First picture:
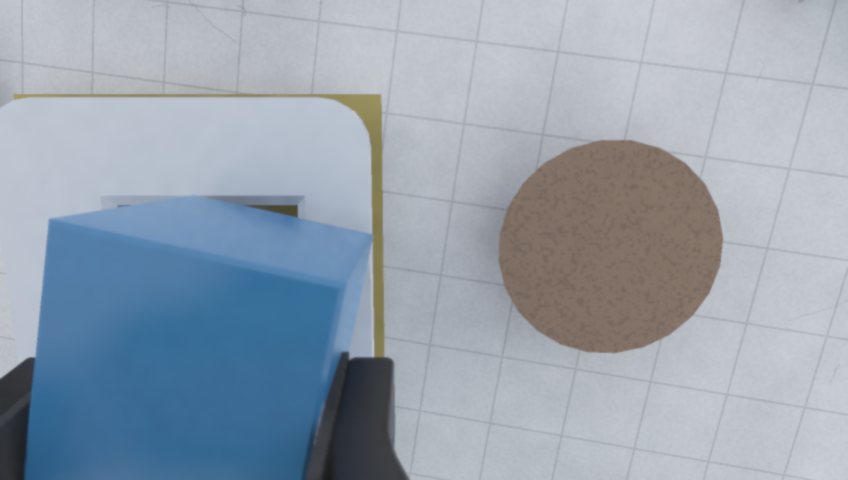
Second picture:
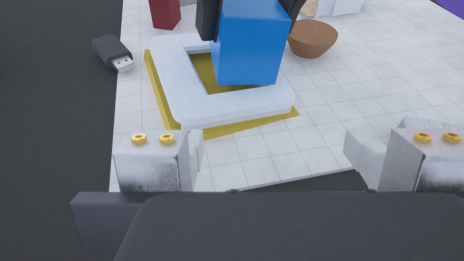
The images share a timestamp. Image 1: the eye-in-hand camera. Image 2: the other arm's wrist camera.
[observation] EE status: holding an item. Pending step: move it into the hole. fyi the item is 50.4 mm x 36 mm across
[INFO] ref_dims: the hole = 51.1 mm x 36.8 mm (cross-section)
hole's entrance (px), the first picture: (212, 328)
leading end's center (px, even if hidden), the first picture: (264, 332)
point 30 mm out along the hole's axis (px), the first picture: (132, 395)
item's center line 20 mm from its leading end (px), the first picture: (229, 372)
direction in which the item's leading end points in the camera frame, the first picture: [0.00, -0.17, 0.99]
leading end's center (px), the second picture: (239, 62)
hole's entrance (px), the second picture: (223, 65)
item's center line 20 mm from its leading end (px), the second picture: (243, 34)
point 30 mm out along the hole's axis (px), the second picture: (227, 20)
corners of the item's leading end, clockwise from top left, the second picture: (209, 44), (256, 45), (273, 84), (217, 84)
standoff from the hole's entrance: 0.8 mm
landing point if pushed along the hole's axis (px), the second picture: (239, 64)
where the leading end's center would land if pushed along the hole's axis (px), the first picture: (265, 331)
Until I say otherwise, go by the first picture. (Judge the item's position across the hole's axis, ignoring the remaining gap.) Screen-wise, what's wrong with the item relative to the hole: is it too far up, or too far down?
It's too far down on the screen.
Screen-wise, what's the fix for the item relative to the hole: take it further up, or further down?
Take it further up on the screen.
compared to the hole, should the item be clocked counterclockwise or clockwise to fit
counterclockwise
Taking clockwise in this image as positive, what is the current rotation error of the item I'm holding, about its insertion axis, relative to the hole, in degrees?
+12°
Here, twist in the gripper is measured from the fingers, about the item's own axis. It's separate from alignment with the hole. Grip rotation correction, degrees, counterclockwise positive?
+12°
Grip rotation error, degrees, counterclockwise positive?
-12°
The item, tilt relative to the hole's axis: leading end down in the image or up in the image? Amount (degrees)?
0 degrees
